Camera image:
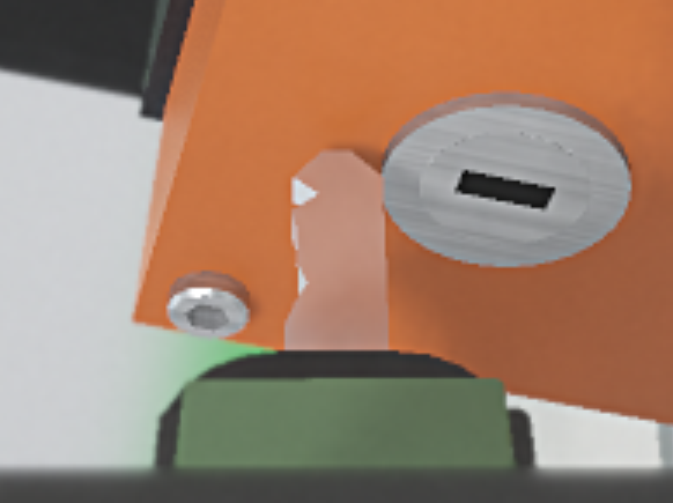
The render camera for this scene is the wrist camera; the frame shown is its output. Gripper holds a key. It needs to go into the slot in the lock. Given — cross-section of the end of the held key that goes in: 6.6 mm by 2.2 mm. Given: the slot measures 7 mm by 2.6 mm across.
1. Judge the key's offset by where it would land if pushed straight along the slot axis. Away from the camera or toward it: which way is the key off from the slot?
toward
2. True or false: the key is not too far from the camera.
True
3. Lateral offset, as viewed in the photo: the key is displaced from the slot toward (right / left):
Left
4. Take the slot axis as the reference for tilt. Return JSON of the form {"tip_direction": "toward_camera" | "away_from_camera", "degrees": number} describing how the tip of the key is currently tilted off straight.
{"tip_direction": "away_from_camera", "degrees": 12}
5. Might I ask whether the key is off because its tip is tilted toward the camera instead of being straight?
No
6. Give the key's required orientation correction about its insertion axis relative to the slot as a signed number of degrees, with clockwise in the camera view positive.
14°
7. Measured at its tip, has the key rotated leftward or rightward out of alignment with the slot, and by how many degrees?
Leftward, 3°
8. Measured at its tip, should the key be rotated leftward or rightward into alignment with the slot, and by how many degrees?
Rightward, 3°
